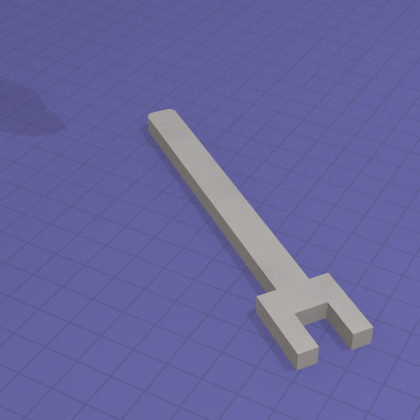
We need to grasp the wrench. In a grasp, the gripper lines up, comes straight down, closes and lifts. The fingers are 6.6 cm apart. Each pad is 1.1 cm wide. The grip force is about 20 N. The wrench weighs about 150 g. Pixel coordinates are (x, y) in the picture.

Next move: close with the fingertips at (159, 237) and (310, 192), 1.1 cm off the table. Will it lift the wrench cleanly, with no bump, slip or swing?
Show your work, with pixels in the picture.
Way in: clear.
Between the pads: nothing. They close 0.3 cm short of it.
Answer: No.
